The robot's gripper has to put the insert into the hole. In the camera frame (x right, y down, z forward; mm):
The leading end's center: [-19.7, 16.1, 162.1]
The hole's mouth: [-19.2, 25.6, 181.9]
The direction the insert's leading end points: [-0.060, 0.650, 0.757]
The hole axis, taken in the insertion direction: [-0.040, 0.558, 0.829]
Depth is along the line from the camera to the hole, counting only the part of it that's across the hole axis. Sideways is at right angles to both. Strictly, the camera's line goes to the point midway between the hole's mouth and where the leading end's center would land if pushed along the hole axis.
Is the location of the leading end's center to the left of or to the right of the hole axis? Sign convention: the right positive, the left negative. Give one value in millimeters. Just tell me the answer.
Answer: -2

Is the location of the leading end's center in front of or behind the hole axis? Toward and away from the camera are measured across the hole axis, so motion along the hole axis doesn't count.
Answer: In front

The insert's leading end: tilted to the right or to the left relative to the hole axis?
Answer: Left

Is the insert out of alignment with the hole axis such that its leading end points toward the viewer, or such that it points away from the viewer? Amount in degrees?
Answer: Toward, 6 deg
